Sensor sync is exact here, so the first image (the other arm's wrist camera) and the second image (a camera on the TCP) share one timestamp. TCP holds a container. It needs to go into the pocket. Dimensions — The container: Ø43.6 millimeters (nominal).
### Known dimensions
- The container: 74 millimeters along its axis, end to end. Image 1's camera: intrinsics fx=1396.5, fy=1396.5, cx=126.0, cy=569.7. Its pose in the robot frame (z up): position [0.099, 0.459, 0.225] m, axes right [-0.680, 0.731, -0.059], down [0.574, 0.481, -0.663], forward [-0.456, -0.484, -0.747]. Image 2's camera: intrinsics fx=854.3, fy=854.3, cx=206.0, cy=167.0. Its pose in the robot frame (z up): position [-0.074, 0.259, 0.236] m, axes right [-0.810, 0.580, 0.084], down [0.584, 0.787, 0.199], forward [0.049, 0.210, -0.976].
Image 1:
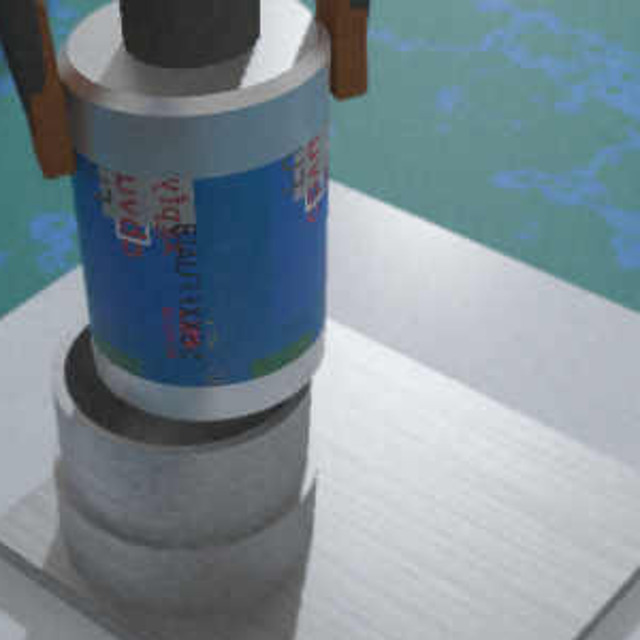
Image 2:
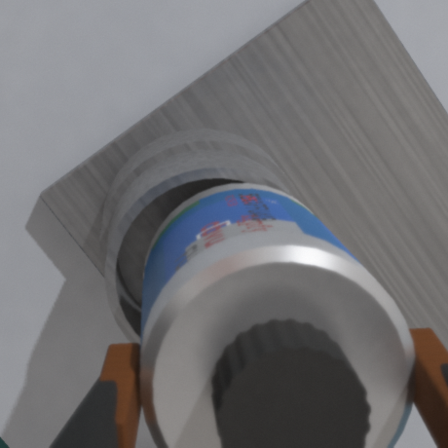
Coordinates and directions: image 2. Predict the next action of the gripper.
Swing the container's tail end 3° further from the camera, pivoting on its leading end. Shift the container 5 mm to the left and 2 mm nearer to the camera. Then push it straight in.
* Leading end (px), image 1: (209, 354)
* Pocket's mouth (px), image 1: (181, 364)
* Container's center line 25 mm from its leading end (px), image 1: (203, 240)
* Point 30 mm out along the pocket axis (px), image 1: (176, 231)
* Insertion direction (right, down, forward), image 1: [0.06, 0.66, 0.75]
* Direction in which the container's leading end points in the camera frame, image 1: [0.09, 0.70, 0.71]
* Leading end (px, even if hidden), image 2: (239, 276)
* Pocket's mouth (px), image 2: (215, 275)
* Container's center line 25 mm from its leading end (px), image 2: (253, 311)
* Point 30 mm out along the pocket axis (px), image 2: (229, 325)
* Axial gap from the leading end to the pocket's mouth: 1 mm
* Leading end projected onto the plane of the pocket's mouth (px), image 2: (239, 275)
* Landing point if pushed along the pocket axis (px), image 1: (209, 359)
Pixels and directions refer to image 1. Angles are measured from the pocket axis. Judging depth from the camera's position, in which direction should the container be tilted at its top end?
Toward the camera's position
